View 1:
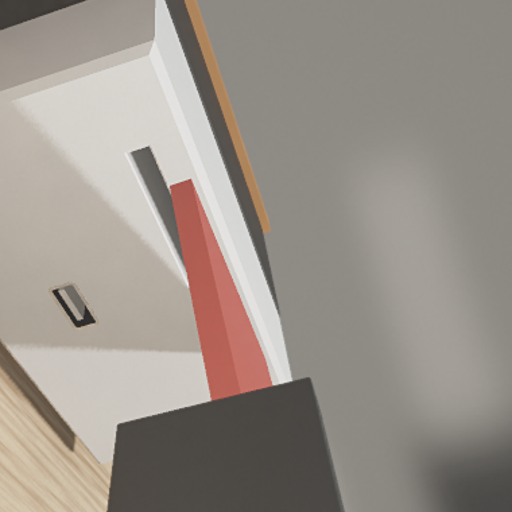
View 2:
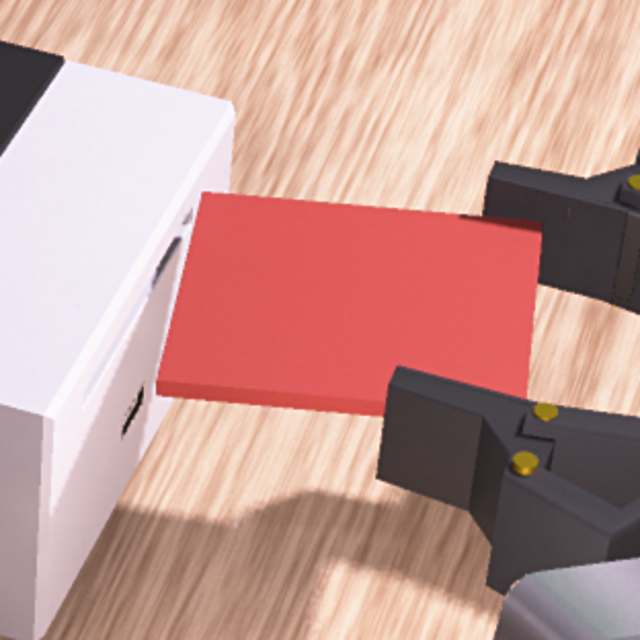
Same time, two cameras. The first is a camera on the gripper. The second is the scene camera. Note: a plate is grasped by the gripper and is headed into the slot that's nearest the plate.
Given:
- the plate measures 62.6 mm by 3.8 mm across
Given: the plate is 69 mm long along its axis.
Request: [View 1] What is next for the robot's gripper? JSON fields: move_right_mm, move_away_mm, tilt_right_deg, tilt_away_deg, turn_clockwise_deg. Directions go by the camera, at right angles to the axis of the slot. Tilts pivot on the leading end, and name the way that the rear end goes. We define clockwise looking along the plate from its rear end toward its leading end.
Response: {"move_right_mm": -6.5, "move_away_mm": 2.2, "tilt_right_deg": -6, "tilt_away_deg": -10, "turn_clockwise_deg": -1}

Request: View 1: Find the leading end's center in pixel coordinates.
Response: (226, 287)

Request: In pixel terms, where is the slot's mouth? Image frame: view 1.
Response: (193, 272)

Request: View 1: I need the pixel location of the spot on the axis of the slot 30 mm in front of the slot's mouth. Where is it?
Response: (200, 382)

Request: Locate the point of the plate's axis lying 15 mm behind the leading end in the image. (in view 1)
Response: (241, 349)

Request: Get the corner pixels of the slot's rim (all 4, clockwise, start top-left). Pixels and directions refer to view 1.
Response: (126, 154), (149, 147), (243, 361), (226, 365)

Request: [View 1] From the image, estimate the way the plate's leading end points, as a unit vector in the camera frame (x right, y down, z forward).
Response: [-0.19, -0.74, 0.65]

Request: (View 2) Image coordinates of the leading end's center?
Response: (179, 289)

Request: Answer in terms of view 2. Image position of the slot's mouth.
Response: (139, 304)

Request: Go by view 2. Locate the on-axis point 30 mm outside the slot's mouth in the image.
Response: (283, 343)

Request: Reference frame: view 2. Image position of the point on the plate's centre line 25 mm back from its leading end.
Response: (306, 301)

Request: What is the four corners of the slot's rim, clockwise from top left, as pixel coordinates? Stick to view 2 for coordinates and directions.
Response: (192, 206), (191, 223), (82, 410), (83, 392)

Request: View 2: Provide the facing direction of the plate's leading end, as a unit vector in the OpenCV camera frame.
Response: [-0.99, -0.09, 0.08]

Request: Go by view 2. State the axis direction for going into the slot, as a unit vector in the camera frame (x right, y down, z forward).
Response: [-0.95, -0.24, 0.20]

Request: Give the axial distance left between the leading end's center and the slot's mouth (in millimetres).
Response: 8

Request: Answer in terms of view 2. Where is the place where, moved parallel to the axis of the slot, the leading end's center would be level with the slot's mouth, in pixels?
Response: (140, 279)

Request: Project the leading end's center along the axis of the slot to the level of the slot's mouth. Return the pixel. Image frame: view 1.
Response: (223, 262)
